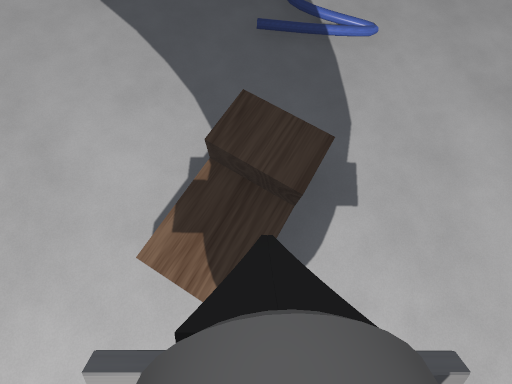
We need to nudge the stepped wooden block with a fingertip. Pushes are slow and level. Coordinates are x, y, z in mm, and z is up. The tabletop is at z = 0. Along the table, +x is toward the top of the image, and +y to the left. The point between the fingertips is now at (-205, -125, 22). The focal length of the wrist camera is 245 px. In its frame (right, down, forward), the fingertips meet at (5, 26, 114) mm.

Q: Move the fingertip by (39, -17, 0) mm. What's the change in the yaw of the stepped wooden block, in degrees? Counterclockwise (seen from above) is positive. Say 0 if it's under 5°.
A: 22

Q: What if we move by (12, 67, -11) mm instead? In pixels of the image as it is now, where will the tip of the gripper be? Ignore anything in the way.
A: (133, 225)

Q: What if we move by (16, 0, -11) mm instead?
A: (263, 220)

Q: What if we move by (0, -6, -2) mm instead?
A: (278, 249)

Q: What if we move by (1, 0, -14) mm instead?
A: (263, 250)

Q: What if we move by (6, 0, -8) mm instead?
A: (265, 237)

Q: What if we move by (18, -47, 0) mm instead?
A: (359, 213)
